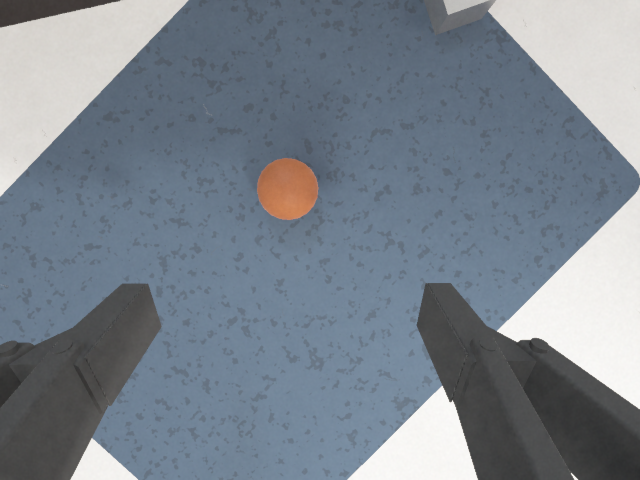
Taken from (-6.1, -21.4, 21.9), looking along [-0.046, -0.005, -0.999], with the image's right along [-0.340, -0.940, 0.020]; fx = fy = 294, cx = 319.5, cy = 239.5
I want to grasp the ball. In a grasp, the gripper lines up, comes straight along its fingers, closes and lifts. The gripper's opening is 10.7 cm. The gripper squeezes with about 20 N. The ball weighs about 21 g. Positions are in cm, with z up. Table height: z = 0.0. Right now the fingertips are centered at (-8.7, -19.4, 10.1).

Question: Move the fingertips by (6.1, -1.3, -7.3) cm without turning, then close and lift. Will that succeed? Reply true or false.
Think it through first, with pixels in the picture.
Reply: Open fingertips: (201, 179) and (368, 179)
Their height above the table: 2.8 cm
Way in: clear.
The fingers overlap it by 1.5 cm from their tips.
Width at the pads: 3.8 cm
Once gripped, the pads press on it about 10° from head-on.
Weight: about 21 g
Center of mass: (287, 189)
The pads can hold that.
Answer: true
